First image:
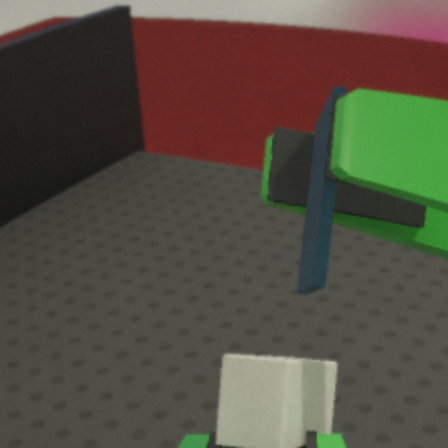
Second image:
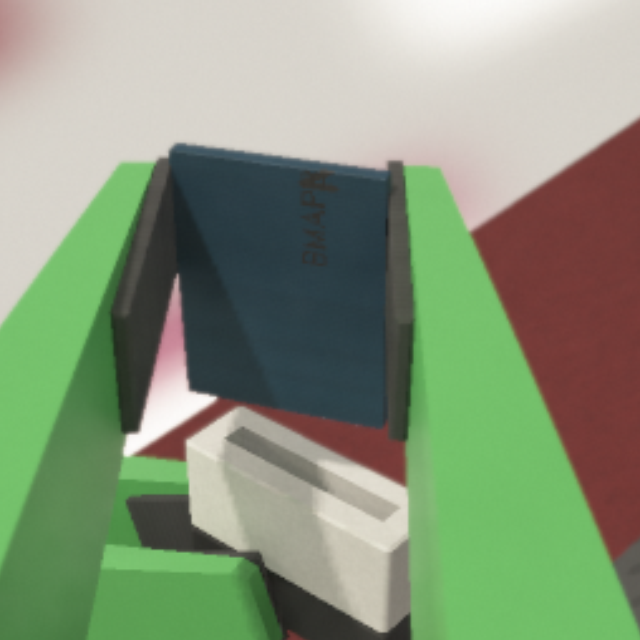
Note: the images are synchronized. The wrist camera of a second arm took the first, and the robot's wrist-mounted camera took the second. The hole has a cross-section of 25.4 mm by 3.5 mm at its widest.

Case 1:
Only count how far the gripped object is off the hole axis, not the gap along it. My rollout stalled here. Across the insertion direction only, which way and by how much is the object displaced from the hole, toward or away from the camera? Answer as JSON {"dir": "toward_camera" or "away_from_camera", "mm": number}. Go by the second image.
{"dir": "toward_camera", "mm": 2.0}

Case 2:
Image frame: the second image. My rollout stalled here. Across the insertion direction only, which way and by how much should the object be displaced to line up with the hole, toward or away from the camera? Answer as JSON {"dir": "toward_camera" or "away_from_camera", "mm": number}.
{"dir": "away_from_camera", "mm": 2.0}

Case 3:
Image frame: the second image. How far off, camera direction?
2.0 mm too close to the camera.

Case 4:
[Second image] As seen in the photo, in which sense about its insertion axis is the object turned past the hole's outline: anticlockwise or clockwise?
anticlockwise

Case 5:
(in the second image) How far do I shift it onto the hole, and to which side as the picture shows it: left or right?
2.7 mm to the right

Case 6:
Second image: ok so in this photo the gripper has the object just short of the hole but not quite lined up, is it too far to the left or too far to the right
too far to the left

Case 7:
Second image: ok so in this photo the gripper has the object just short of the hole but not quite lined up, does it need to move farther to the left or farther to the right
farther to the right

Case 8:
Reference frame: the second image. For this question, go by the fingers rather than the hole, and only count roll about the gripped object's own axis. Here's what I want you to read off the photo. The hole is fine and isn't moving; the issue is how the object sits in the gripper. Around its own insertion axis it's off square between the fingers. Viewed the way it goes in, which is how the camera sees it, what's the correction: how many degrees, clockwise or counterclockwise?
17 degrees counterclockwise

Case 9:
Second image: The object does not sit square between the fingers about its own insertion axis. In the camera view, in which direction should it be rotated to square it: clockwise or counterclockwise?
Counterclockwise
